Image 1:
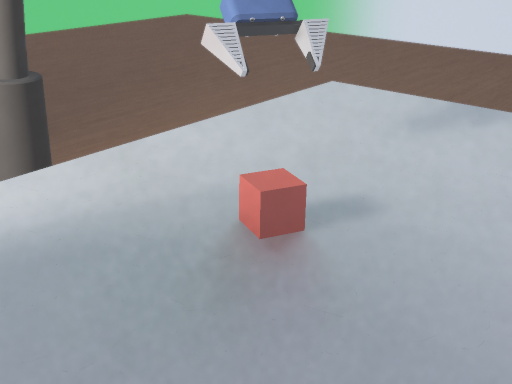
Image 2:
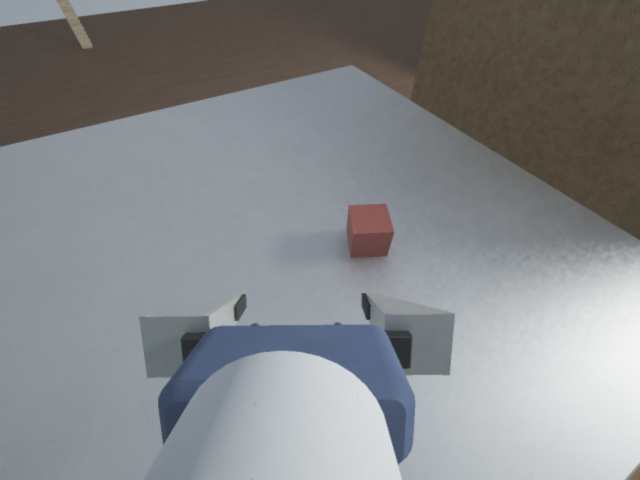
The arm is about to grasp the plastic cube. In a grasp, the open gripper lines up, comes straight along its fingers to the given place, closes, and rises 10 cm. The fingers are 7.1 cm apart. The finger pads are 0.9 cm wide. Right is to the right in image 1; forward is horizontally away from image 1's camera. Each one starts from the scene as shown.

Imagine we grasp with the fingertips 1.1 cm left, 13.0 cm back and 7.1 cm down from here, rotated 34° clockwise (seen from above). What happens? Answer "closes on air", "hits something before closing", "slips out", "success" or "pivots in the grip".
slips out

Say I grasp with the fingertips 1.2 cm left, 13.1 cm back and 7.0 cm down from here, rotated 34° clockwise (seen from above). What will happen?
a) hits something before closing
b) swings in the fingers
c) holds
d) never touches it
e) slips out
e

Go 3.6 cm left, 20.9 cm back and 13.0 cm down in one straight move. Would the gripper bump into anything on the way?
Yes

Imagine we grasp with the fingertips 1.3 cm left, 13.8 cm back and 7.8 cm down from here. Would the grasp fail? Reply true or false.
false

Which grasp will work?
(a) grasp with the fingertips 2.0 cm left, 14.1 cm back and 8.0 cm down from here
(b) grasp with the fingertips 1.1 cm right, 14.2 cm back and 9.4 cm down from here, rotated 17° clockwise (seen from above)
(a)

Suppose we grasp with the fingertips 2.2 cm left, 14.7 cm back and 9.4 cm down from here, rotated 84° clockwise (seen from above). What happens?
It's held firmly, and lifts cleanly.

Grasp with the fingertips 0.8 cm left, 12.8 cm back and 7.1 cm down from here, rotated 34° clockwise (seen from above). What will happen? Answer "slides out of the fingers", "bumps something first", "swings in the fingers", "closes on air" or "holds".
slides out of the fingers

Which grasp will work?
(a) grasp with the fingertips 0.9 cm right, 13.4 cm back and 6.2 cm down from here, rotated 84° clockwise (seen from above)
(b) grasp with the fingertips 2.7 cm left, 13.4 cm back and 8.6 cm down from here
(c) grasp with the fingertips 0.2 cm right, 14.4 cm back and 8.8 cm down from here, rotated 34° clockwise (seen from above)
(b)

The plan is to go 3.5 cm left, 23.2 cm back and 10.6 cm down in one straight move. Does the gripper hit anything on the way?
Yes

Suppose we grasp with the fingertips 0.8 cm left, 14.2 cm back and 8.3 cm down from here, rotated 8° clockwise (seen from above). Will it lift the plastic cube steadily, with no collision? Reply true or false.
true

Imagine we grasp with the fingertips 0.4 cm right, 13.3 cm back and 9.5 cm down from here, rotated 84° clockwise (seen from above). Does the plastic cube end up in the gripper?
Yes.

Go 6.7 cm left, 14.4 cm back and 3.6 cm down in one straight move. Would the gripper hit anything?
No.

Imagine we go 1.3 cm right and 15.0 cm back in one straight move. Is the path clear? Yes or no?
Yes
